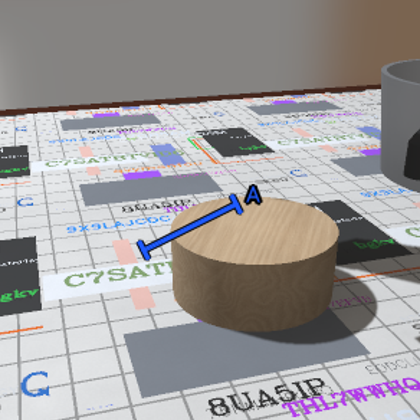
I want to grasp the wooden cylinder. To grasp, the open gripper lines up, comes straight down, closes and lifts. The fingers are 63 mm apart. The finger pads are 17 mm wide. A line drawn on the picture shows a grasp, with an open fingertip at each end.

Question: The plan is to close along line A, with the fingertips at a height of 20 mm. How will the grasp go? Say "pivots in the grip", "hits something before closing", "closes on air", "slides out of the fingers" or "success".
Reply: slides out of the fingers
